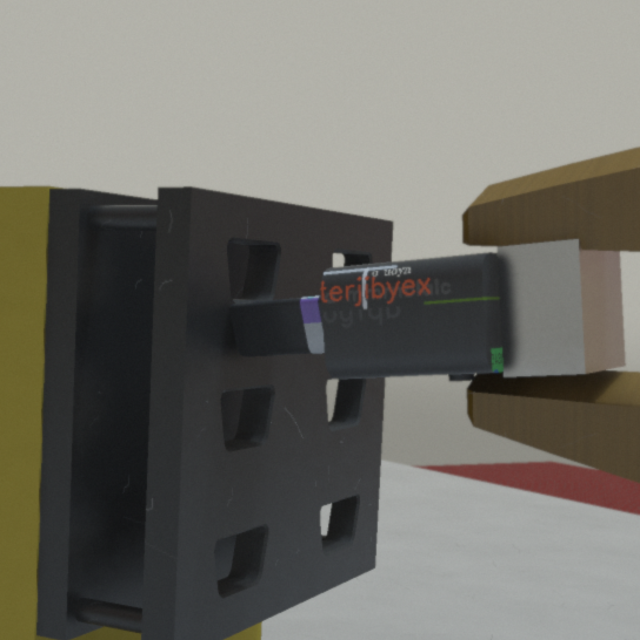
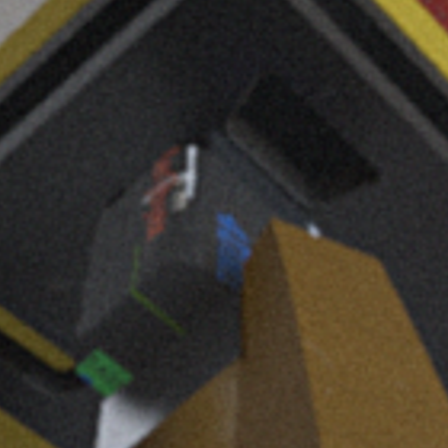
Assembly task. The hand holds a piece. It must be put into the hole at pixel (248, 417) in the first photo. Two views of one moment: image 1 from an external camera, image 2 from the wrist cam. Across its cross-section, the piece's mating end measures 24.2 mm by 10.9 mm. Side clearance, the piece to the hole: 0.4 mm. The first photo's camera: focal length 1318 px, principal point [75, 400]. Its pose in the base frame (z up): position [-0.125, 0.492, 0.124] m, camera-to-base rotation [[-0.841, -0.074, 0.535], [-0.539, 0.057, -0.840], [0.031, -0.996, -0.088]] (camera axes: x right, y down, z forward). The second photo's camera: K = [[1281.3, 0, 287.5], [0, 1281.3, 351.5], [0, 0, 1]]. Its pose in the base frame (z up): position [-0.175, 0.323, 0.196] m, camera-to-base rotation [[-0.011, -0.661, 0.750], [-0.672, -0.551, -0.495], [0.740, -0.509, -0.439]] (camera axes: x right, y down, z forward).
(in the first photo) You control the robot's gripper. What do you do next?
Swing the piece's tail end 6 deg down in the image and 5 deg away from the camera, pivoting on its leading end. Move the piece 18.4 mm down in the image and 1.1 mm away from the camera. Then slide it straight in.
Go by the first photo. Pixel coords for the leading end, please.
[258, 329]
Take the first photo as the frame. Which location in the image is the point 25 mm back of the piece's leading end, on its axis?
[372, 321]
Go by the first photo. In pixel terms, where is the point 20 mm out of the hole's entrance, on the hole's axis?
[339, 425]
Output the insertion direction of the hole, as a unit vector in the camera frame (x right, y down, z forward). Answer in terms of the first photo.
[-0.84, -0.07, 0.54]
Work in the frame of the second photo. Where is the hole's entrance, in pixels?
[158, 256]
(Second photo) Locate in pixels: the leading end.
[242, 198]
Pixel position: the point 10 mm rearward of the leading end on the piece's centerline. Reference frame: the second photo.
[242, 229]
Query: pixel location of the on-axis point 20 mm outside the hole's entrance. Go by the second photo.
[149, 337]
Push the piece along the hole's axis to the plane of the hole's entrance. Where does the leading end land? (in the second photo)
[242, 192]
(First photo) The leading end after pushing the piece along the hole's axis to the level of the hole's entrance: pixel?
[252, 328]
